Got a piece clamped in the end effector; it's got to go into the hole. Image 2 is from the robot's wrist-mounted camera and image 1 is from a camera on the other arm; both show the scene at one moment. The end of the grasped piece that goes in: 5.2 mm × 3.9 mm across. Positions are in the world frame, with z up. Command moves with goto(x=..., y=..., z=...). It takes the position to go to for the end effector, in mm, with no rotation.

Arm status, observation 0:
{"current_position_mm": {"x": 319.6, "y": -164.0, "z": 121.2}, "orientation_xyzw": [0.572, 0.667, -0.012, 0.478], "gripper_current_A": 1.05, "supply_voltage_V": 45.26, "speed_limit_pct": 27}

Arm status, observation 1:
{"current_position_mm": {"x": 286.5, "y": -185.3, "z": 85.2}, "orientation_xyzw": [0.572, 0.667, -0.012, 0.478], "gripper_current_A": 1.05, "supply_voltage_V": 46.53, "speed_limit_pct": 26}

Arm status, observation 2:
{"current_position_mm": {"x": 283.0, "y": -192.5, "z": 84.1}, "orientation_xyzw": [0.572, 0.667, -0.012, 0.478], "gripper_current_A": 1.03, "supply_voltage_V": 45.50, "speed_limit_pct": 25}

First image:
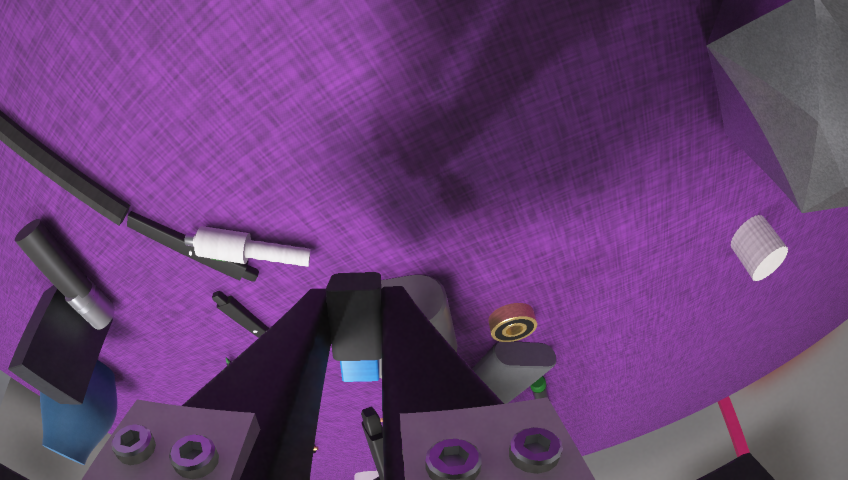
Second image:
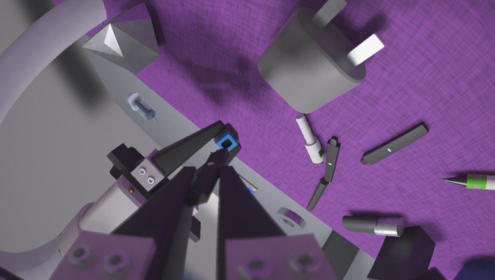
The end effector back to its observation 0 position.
goto(x=319.6, y=-164.0, z=121.2)
